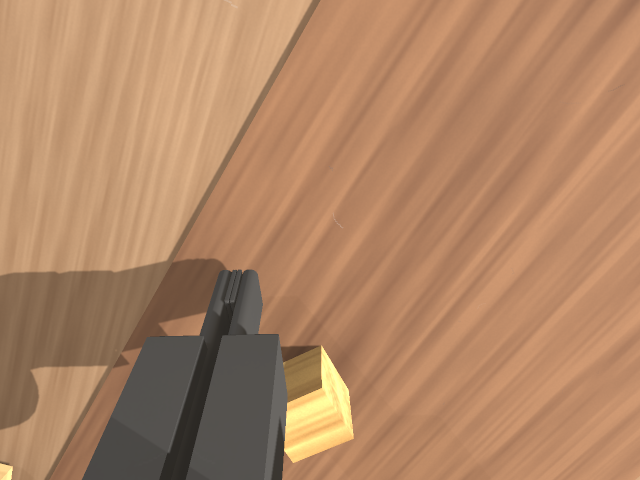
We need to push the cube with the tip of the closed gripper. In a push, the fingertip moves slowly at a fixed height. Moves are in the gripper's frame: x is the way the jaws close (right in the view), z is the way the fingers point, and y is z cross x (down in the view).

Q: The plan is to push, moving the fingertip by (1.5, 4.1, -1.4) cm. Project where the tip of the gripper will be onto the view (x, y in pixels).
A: (289, 386)

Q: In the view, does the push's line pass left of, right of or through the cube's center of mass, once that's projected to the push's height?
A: Left of it

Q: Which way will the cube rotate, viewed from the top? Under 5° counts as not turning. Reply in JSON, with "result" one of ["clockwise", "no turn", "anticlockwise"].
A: {"result": "anticlockwise"}
